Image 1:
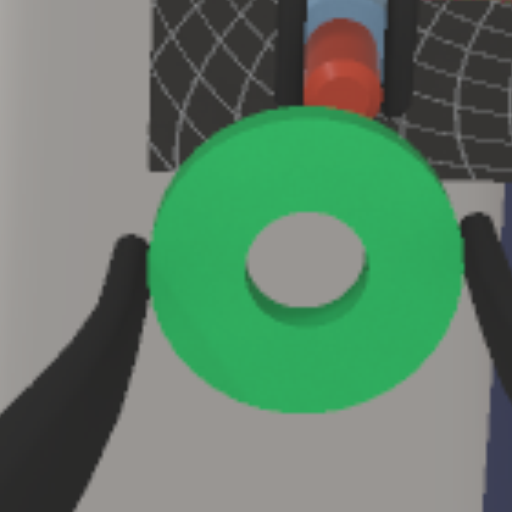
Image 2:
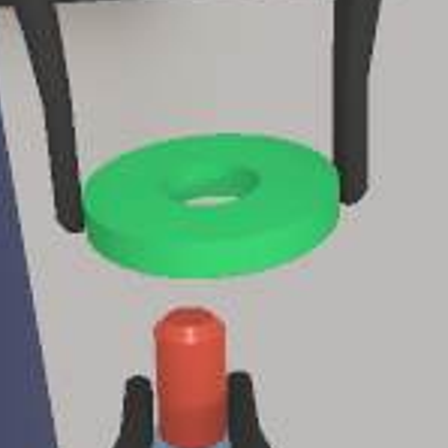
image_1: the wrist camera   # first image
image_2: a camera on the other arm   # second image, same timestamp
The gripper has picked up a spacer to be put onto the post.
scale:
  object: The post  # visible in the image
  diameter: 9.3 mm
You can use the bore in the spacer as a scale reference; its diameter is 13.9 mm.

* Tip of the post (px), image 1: (342, 101)
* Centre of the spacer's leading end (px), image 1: (305, 252)
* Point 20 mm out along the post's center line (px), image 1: (345, 173)
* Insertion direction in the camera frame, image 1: [0.00, -0.34, 0.94]
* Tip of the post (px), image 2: (189, 316)
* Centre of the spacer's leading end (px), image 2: (212, 217)
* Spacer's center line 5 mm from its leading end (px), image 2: (209, 184)
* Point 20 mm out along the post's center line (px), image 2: (183, 167)
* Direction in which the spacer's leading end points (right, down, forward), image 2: [0.07, 0.90, 0.43]
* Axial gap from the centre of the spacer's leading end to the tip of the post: 8 mm
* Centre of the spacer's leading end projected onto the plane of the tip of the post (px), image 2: (213, 268)
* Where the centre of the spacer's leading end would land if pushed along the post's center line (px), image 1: (305, 222)

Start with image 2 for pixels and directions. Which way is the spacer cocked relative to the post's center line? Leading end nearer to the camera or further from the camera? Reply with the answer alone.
Further

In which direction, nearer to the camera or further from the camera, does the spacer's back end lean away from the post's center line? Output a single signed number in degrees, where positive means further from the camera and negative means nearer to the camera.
-6.1

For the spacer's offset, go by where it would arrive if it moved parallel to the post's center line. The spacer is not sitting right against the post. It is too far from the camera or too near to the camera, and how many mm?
Too far from the camera, by 16 mm.

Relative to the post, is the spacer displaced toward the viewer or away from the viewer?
Away from the viewer

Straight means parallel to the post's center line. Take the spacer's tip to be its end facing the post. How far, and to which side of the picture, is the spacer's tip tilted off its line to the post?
2.7° to the right

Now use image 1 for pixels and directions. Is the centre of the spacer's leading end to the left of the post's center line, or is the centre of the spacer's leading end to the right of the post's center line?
Left

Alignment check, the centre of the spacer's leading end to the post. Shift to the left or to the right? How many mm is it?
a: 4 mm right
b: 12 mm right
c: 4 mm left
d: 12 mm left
a

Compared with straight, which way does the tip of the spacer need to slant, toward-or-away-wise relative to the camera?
Toward the camera

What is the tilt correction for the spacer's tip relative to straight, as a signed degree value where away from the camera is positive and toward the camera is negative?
-6.0°

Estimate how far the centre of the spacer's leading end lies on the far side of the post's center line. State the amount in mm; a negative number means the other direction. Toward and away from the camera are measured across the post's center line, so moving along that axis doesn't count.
+16
